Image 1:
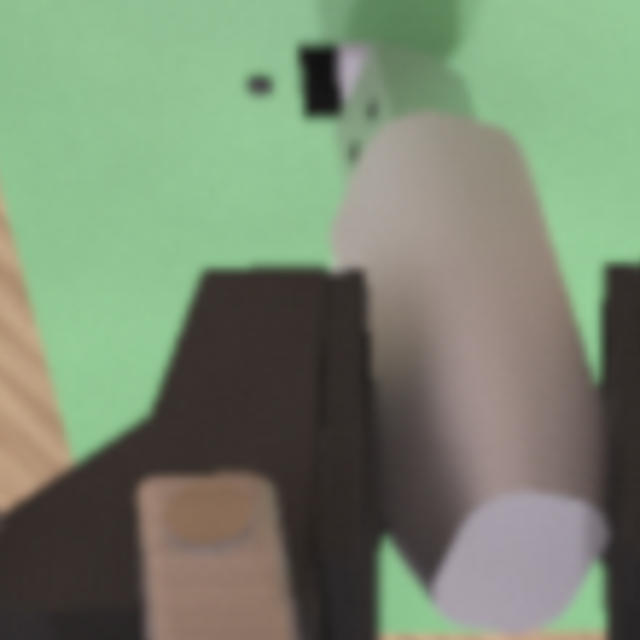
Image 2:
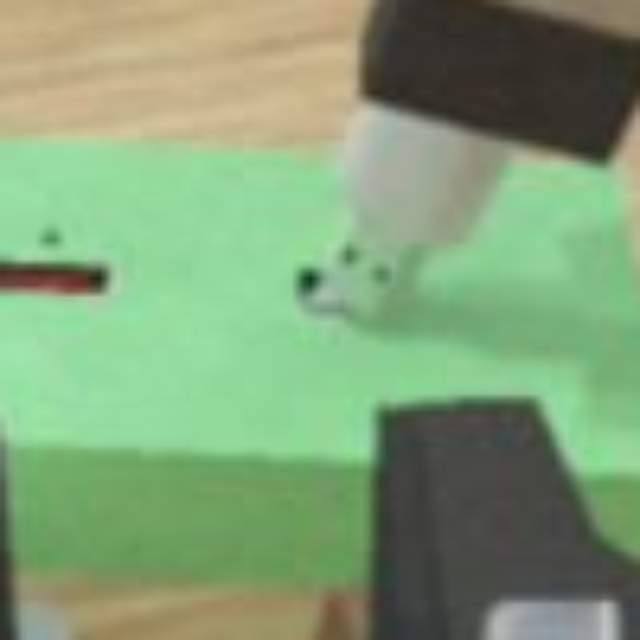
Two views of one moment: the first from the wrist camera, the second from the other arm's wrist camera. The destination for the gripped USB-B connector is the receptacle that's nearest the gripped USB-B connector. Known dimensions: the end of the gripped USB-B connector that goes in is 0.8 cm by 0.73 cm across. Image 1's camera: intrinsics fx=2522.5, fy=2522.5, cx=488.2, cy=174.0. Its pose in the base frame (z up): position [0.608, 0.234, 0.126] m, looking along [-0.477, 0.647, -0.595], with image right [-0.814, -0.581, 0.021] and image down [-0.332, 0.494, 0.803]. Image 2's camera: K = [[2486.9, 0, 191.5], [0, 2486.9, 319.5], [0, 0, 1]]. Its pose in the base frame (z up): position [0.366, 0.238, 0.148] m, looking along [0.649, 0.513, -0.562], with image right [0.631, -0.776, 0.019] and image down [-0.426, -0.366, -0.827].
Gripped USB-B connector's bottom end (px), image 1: (401, 96)
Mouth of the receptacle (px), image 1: (356, 81)
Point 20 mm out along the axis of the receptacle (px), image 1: (353, 319)
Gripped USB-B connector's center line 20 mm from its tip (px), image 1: (446, 273)
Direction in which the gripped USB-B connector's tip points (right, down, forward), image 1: [-0.17, -0.58, 0.79]
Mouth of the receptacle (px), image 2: (342, 291)
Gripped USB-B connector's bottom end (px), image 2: (360, 288)
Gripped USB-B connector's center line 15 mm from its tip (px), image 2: (416, 174)
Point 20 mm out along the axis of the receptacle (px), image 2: (353, 111)
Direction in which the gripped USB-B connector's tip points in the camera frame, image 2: [-0.30, 0.68, 0.67]
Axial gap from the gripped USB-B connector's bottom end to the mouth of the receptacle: 3 mm
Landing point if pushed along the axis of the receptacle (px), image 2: (359, 311)
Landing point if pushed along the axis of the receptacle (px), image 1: (401, 66)

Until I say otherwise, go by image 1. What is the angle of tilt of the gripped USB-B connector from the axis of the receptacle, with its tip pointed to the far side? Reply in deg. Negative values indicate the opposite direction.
17

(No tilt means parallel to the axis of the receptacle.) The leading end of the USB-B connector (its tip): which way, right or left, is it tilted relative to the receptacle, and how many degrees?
Left, 8°

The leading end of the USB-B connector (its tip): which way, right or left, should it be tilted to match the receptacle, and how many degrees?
Right, 8°

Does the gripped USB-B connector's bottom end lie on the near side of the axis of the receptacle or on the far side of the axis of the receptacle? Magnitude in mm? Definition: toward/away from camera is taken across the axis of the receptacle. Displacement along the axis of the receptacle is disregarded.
Near side, 2 mm

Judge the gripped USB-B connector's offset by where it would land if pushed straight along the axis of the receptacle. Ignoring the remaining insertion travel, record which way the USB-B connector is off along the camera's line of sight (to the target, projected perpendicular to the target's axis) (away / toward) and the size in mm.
Toward, 2 mm

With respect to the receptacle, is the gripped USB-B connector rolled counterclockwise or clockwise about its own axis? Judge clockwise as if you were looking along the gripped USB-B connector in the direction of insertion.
Clockwise

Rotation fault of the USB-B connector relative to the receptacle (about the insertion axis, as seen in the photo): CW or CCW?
CW

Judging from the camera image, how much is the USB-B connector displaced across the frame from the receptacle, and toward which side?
3 mm toward the right

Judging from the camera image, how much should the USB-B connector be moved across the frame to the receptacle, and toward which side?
3 mm toward the left

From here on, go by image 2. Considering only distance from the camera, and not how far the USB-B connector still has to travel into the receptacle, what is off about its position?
It is too close to the camera

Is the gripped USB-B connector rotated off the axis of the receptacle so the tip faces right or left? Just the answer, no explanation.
Left
